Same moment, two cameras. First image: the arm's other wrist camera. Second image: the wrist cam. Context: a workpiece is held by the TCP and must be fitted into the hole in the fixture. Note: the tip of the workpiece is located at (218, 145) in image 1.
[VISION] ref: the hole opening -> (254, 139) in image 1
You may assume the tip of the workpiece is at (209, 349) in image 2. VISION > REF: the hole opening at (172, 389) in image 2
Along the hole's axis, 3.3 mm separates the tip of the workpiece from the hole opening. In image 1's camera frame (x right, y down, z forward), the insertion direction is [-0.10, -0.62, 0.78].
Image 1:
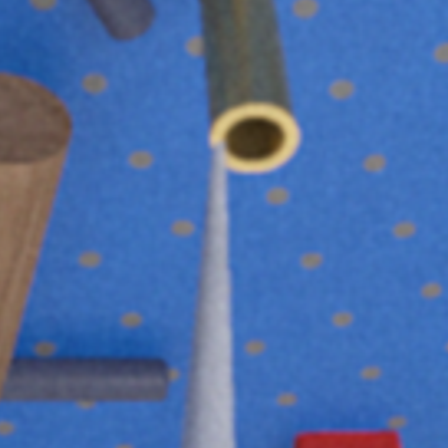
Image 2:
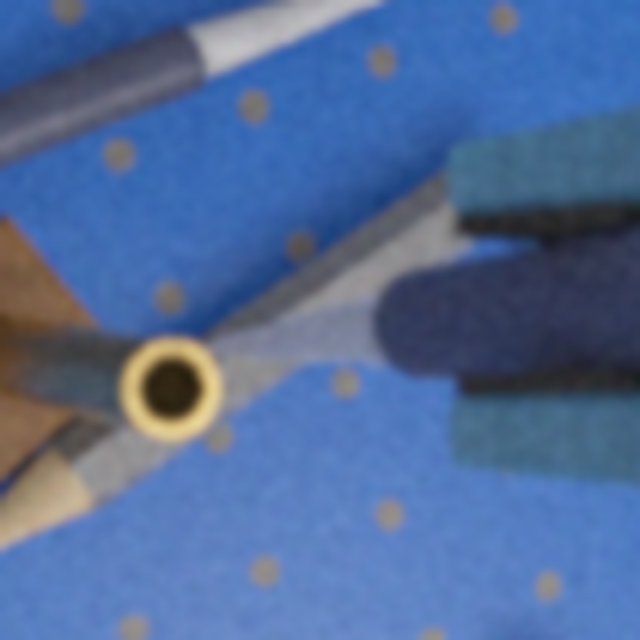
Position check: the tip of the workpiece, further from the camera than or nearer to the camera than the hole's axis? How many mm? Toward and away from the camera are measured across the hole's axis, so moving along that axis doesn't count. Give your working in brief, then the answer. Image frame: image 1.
Image 1: tip at (218, 145), hole at (254, 139)
Image 2: tip at (209, 349), hole at (172, 389)
Let g be the gap along the axis, d the offset away from image 1's camera, and s the offset to the right in image 1
s ≈ -3.7 mm
In image 1 it looks 0.2 mm out along the axis: 0.66 g + 0.75 d + 0.02 s = 0.2
In image 2 it looks 2.5 mm out along the axis: 0.36 g - 0.9 d + 0.25 s = 2.5
Solving: g = 3.3 mm, d = -2.5 mm
=> 2.5 mm nearer
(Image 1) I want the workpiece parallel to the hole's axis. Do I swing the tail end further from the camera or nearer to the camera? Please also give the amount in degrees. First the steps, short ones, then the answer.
Tip at (218, 145)
30 mm back along its center line: (208, 404)
If it were straight, that would be at (240, 383)
The difference has a component of 19.0 px further from the camera
At about 7.53 px/mm, that's 19.0 / 7.53 = 2.5 mm
Its tail end leans asin(2.5 / 30) = 5° that way, so its tip points nearer to the camera
=> 5° nearer
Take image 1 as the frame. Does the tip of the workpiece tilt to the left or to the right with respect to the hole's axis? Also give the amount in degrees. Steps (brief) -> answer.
Tip at (218, 145)
30 mm back along its center line: (208, 404)
If it were straight, that would be at (240, 383)
The difference has a component of 35.0 px to the left
At about 11.96 px/mm, that's 35.0 / 11.96 = 2.9 mm
Its tail end leans asin(2.9 / 30) = 6° that way, so its tip points to the right
=> 6° right
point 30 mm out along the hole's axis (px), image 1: (283, 367)
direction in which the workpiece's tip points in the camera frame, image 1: [0.00, -0.69, 0.73]
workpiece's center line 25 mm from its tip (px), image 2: (296, 338)
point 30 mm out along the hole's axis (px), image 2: (304, 415)
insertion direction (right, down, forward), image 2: [-0.49, -0.09, 0.87]
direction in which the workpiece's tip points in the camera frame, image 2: [-0.41, 0.00, 0.91]
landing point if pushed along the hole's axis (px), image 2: (196, 347)
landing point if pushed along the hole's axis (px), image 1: (216, 125)
